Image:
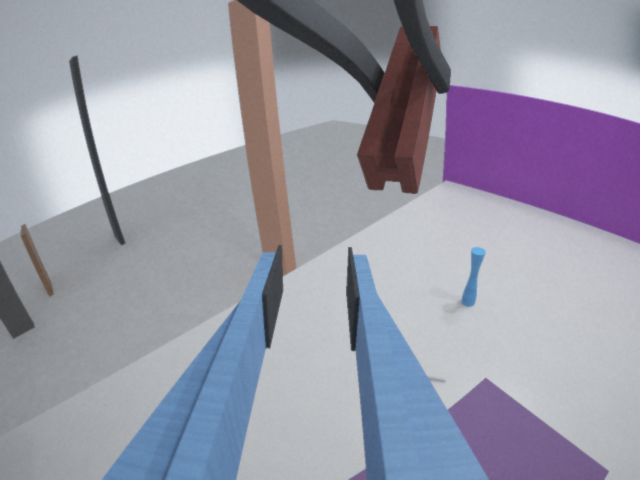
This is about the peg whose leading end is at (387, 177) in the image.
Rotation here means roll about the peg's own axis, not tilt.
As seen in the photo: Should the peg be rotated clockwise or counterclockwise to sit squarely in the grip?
Counterclockwise
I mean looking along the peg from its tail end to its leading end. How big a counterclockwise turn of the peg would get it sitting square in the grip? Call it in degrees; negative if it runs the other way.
-20
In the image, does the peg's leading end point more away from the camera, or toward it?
Toward
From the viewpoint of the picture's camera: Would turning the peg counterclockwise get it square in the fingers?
Yes
